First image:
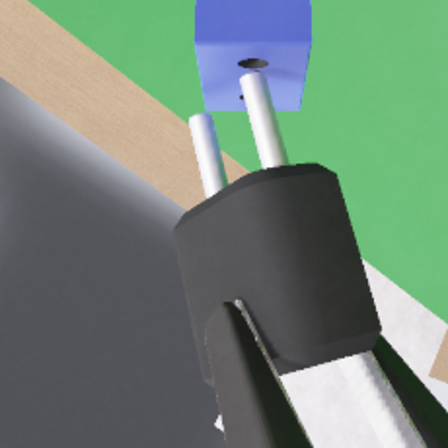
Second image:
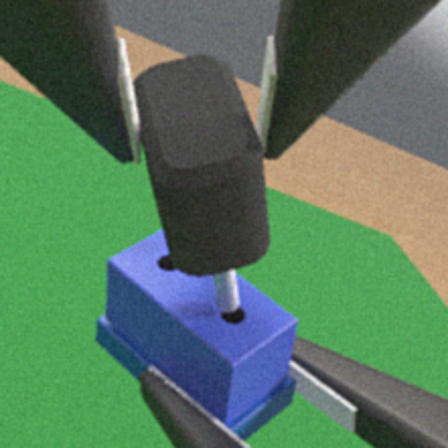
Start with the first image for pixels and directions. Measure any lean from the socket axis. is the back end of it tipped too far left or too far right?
right

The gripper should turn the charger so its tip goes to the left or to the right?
So the tip goes to the right.

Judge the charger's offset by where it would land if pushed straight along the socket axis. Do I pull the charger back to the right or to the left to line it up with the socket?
right

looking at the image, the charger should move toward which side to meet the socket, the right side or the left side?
the right side
